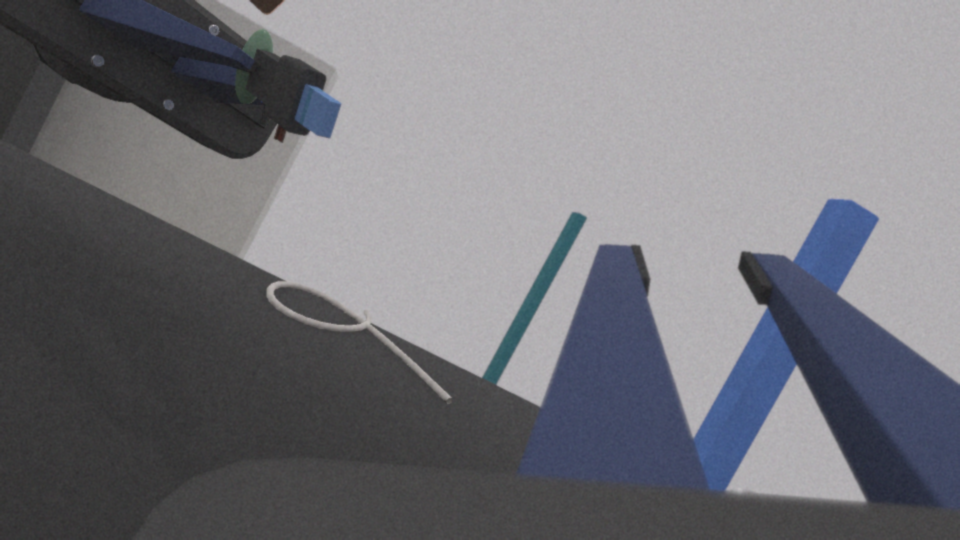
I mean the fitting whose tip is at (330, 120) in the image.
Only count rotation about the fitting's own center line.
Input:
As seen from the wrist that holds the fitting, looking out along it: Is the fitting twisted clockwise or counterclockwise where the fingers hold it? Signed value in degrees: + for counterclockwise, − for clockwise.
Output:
-20

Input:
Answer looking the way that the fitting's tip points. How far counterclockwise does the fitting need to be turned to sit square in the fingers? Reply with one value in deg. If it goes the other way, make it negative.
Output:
+20

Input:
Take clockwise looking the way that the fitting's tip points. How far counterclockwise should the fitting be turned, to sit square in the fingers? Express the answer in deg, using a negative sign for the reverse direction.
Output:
+20
